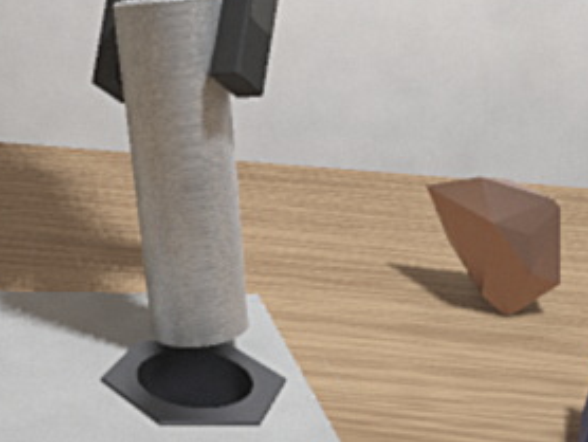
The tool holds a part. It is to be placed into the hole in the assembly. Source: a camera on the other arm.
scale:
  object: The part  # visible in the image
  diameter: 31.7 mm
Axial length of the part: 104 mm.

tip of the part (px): [199, 328]
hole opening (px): [194, 377]
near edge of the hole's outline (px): [191, 407]
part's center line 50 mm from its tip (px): [185, 177]
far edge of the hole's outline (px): [197, 350]
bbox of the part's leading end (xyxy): [151, 311, 248, 346]
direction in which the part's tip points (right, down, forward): [0.13, 0.93, 0.34]
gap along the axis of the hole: 5.3 mm
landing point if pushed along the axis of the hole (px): [198, 342]
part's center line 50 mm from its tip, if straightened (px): [215, 181]
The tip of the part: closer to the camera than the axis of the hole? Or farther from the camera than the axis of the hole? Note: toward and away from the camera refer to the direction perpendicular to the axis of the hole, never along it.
farther
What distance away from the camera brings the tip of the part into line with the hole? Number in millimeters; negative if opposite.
-23.7
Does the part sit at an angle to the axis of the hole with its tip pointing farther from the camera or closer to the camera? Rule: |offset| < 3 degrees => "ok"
closer
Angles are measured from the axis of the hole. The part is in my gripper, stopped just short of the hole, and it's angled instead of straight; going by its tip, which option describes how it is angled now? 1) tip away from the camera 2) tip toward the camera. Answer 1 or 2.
2
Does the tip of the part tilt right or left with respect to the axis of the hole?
right
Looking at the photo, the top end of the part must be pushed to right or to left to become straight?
right
